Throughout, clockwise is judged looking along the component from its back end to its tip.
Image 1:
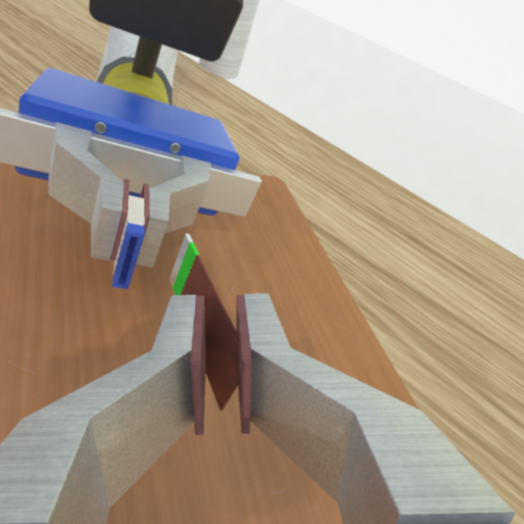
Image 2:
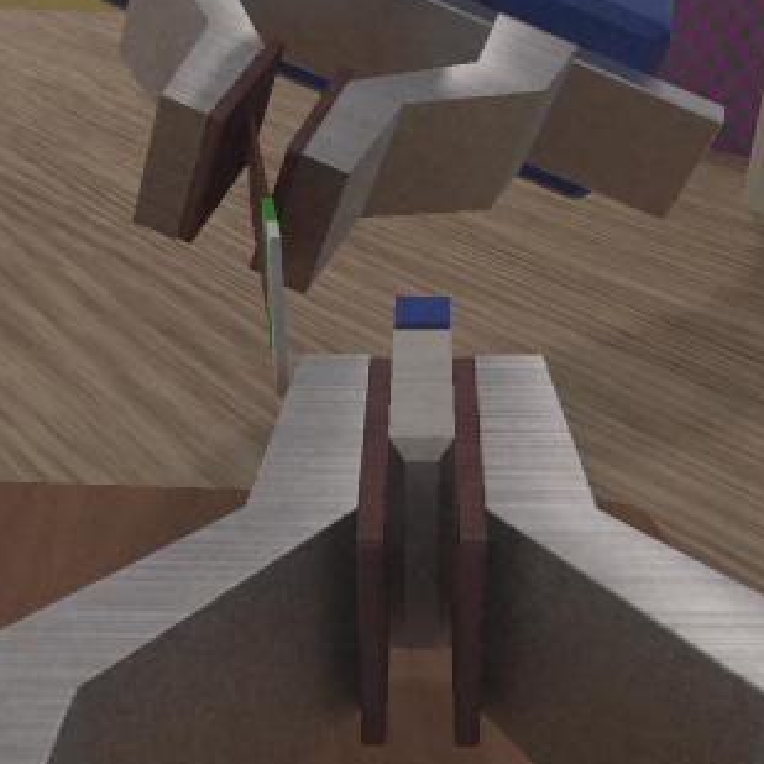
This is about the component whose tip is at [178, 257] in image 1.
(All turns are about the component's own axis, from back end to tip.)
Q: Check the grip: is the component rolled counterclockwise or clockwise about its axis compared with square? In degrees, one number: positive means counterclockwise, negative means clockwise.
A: -22
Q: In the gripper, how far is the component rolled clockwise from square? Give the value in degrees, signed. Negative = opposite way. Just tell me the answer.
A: 22
